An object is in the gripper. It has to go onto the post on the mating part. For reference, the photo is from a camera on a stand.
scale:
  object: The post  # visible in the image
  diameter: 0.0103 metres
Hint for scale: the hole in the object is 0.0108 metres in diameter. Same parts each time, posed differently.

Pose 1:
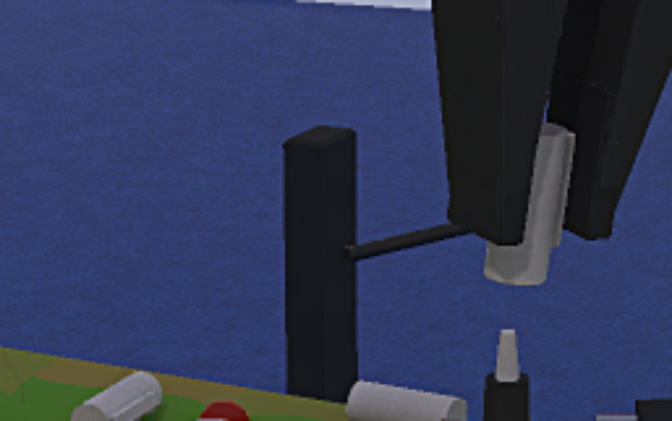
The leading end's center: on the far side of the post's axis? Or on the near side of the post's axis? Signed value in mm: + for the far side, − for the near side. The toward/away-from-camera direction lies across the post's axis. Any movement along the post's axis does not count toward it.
-1.7
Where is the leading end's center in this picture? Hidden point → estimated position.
[514, 277]

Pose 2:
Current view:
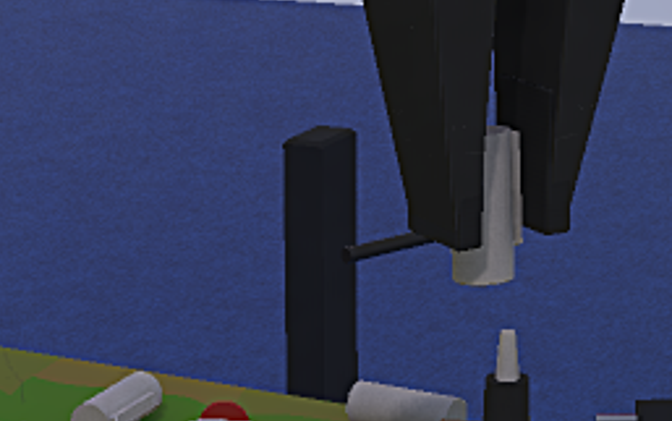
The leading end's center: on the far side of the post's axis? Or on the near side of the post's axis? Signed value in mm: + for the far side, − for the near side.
7.5
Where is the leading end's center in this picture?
[483, 279]

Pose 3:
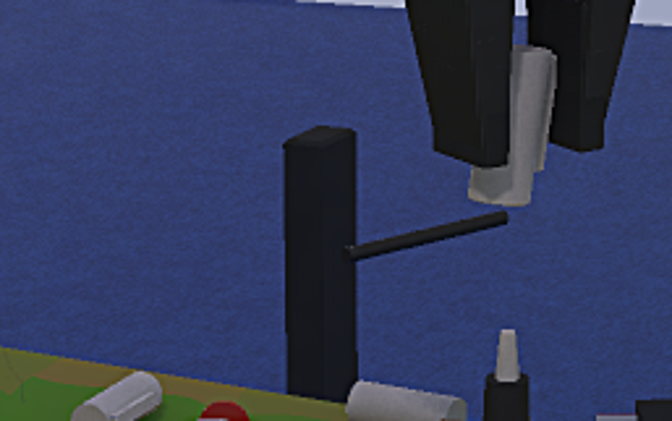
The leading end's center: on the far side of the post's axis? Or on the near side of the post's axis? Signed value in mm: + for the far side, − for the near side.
5.2
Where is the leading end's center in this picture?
[498, 200]

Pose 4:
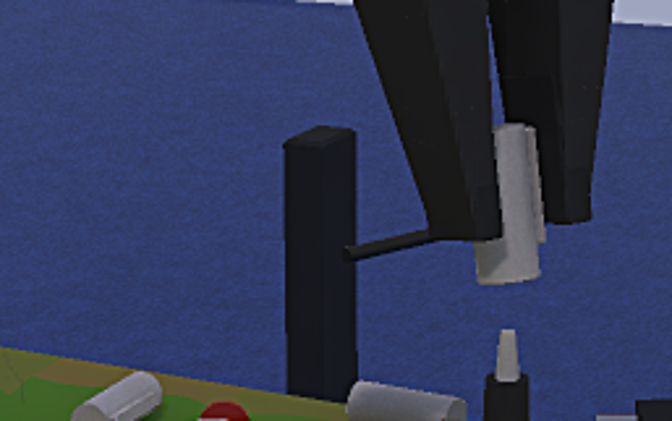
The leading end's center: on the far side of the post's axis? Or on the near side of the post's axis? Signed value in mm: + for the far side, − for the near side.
-0.2
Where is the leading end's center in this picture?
[508, 279]

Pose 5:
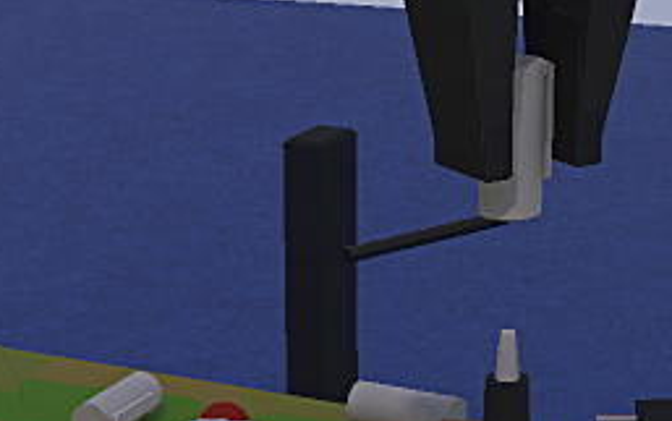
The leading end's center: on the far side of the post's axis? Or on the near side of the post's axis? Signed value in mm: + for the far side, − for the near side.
0.0
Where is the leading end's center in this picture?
[509, 212]

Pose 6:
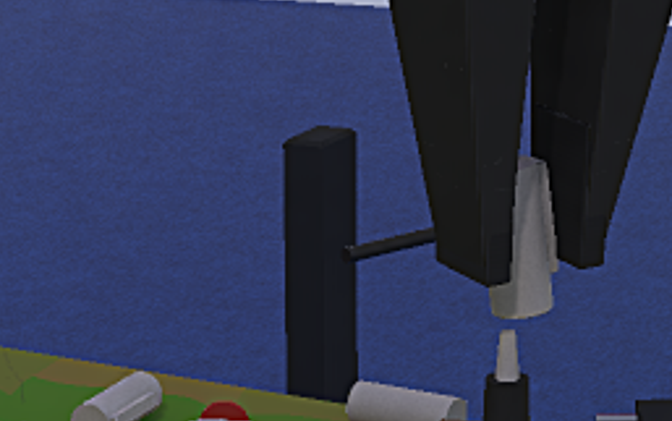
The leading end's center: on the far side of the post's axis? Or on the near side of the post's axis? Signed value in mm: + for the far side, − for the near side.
3.4
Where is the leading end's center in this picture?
[522, 309]

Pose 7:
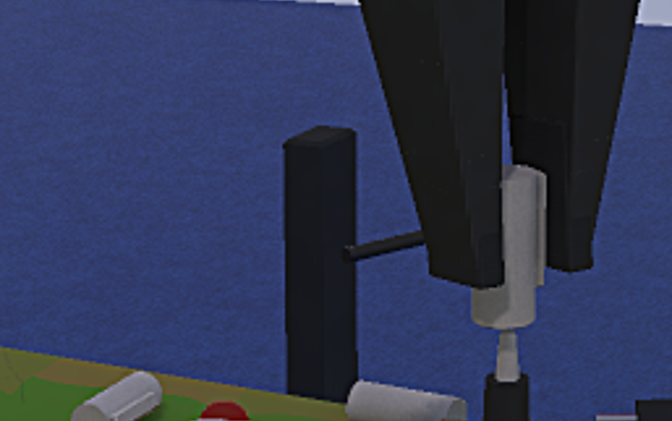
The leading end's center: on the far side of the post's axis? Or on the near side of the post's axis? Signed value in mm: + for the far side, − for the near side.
-1.4
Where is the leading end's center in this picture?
[503, 320]

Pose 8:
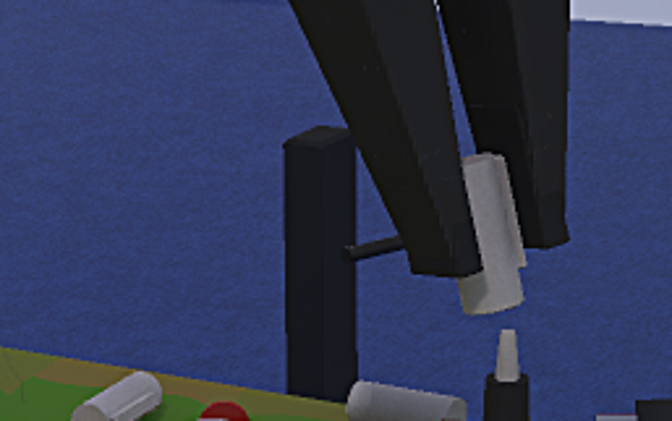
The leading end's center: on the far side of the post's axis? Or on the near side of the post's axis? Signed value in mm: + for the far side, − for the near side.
4.9
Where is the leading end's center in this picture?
[494, 306]
